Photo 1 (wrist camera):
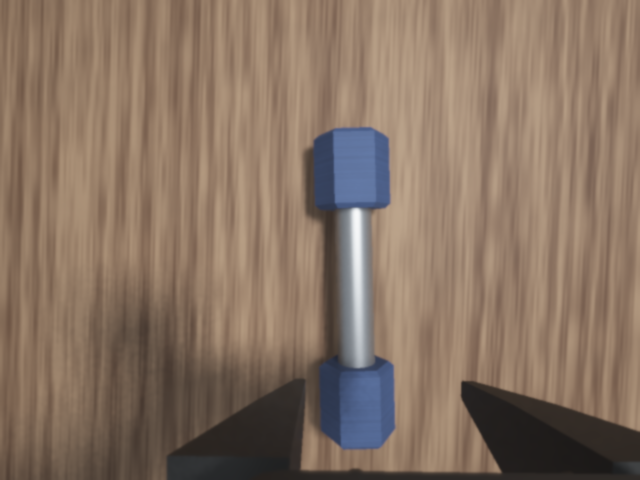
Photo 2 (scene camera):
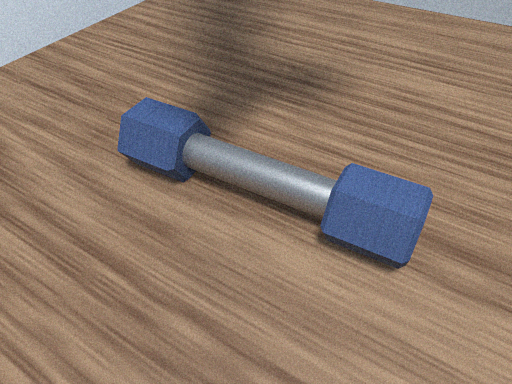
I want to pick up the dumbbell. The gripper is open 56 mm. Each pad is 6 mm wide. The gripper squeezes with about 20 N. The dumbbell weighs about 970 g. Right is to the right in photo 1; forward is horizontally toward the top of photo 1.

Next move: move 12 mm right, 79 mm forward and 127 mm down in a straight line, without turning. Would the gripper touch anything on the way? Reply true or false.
true
